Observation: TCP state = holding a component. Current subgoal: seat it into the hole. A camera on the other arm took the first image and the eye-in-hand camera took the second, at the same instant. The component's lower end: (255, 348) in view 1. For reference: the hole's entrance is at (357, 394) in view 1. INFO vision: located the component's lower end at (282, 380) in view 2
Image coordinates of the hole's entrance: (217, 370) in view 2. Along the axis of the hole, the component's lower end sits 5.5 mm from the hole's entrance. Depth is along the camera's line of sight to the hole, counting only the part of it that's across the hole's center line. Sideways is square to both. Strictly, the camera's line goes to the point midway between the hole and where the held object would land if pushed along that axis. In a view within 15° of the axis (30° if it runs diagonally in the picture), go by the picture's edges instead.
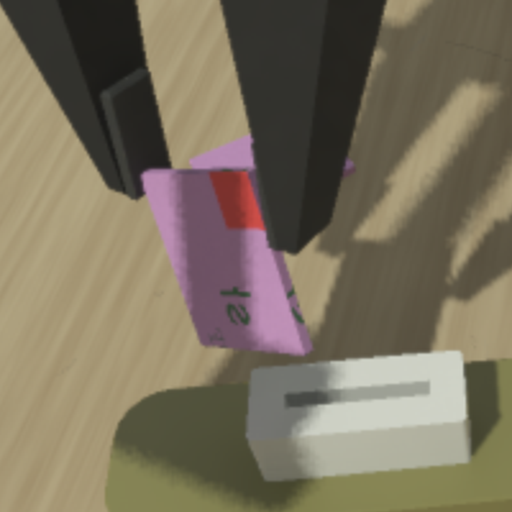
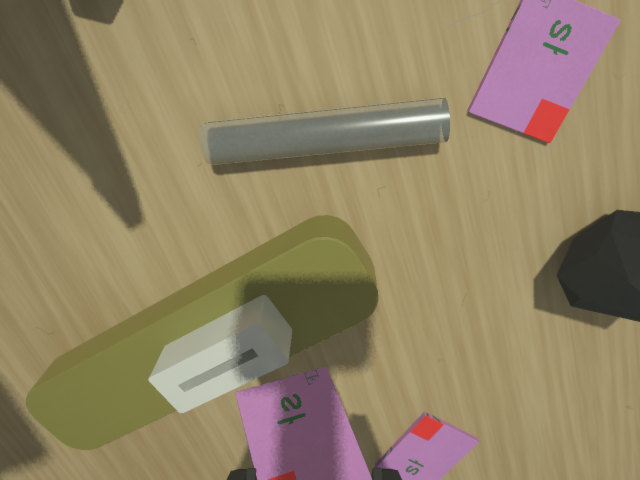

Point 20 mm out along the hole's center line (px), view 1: (338, 323)
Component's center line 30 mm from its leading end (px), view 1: (199, 182)
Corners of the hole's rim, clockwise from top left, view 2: (177, 385), (252, 348), (258, 356), (184, 392)
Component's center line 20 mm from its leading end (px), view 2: (306, 456)
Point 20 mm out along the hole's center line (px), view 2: (199, 429)
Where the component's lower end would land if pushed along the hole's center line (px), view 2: (283, 366)
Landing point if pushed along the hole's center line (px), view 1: (262, 366)
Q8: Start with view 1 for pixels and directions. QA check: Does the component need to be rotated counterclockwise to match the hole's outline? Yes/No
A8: Yes
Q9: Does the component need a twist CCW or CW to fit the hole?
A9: It needs a 32° twist CCW.
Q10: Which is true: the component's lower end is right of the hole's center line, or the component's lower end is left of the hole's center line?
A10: Left
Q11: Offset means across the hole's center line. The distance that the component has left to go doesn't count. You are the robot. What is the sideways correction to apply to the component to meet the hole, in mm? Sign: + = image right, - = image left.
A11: +13.7 mm
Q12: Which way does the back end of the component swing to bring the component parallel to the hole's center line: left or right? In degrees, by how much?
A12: 0°
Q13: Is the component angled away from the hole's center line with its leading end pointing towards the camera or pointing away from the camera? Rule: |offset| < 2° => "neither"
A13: Towards
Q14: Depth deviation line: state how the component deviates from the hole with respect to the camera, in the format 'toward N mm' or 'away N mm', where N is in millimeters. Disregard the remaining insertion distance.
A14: away 11.7 mm
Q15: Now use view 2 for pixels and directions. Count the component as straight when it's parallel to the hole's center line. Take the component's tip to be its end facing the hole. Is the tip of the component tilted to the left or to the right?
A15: The tip is tilted to the left.
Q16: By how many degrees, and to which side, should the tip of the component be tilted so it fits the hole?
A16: 25° to the right
